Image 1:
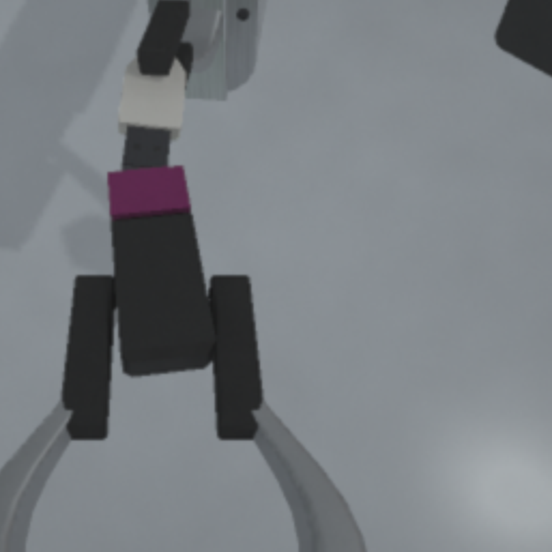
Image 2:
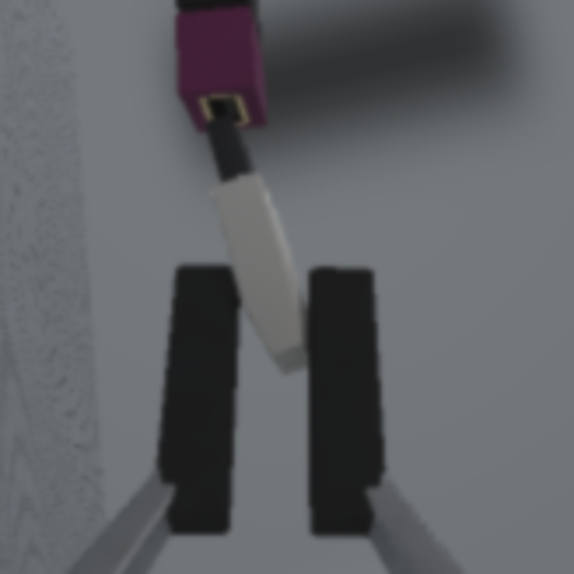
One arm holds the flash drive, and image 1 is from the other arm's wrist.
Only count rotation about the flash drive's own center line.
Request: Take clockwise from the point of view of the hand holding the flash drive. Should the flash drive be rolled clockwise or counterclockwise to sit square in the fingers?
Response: clockwise
